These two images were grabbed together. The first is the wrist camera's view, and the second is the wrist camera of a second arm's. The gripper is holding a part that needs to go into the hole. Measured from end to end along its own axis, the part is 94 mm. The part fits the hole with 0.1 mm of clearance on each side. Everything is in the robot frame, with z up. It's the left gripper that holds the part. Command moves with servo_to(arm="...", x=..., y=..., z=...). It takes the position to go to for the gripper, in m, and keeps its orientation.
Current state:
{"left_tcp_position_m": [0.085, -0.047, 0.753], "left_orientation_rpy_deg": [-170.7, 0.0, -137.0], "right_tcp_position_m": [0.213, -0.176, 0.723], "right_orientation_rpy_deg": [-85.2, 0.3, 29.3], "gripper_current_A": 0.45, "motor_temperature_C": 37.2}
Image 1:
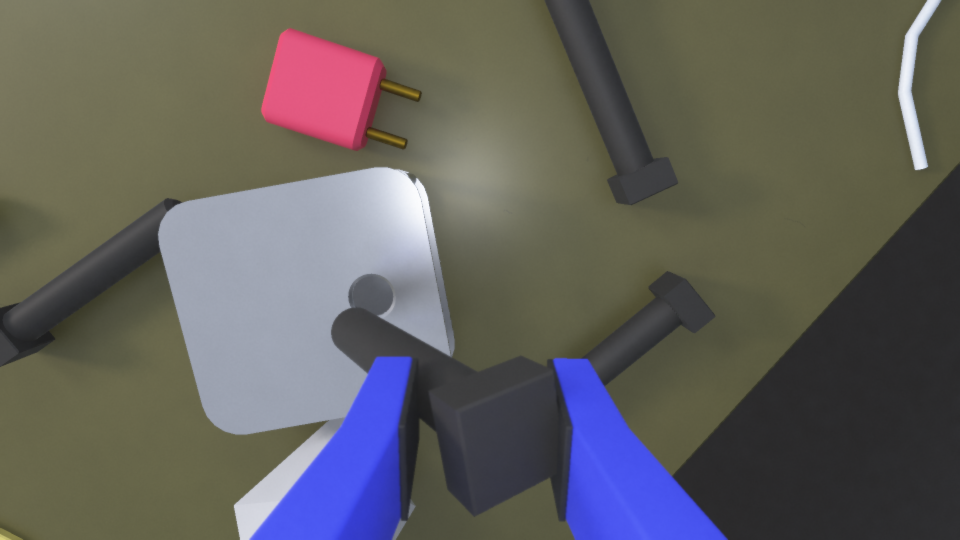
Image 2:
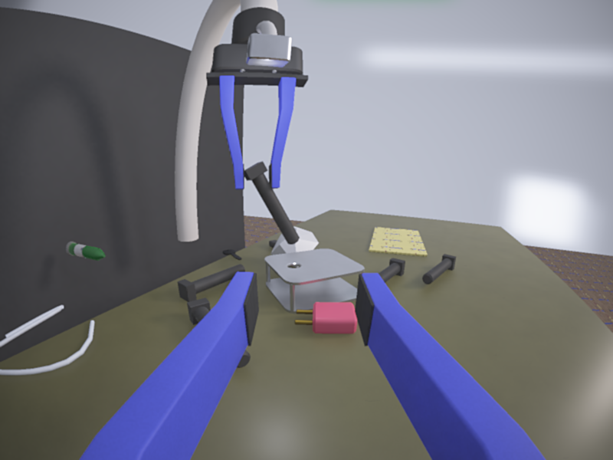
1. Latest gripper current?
0.45 A
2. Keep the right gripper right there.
servo_to(arm="right", x=0.213, y=-0.176, z=0.723)
